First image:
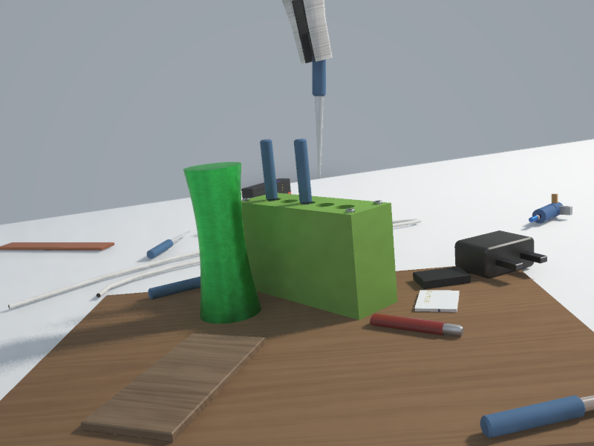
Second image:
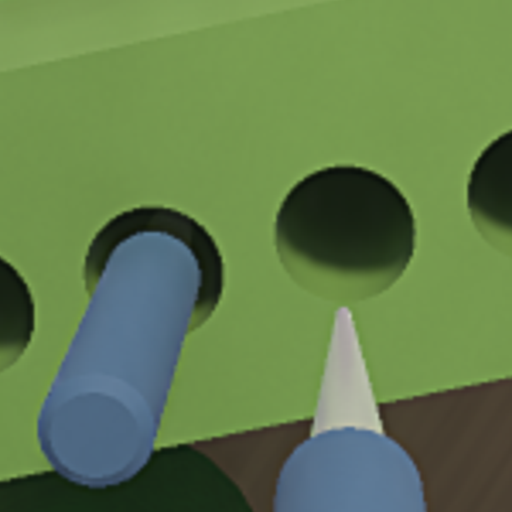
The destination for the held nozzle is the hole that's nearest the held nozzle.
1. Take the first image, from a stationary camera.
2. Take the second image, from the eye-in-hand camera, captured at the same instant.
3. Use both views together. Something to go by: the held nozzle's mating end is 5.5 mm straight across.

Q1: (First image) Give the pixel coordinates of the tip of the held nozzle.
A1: (319, 178)
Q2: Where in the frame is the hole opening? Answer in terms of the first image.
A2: (324, 204)
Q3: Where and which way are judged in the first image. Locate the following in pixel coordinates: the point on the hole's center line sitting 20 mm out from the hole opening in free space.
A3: (321, 172)
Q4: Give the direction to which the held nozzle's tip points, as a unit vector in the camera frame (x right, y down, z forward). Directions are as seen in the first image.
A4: [0.01, 0.98, 0.18]
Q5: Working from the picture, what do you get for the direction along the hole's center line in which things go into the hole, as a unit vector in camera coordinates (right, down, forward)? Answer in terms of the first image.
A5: [0.10, 0.97, 0.21]
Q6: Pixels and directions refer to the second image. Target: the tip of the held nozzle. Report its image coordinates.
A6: (343, 314)
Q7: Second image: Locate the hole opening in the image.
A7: (344, 234)
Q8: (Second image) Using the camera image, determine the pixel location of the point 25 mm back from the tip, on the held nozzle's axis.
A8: (345, 390)
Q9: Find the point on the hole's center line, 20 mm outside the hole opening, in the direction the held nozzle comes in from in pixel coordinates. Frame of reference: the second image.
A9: (341, 299)
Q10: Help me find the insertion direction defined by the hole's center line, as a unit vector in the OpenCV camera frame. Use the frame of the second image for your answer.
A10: [0.02, -0.23, 0.97]
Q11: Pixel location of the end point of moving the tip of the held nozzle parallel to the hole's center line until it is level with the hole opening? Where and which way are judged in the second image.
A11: (345, 257)
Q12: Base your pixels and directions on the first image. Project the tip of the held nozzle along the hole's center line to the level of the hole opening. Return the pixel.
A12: (321, 205)
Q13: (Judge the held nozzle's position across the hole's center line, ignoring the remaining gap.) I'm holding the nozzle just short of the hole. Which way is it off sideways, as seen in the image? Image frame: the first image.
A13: Left.
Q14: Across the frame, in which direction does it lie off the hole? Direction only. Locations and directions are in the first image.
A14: left
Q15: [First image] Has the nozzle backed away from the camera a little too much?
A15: No
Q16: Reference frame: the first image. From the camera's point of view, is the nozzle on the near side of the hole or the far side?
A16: The near side.
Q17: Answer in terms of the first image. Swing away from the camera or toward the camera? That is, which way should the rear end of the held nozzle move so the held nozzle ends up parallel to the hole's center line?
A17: Toward
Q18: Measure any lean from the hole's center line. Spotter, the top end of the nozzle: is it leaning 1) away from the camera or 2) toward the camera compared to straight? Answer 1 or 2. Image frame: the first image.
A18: 1
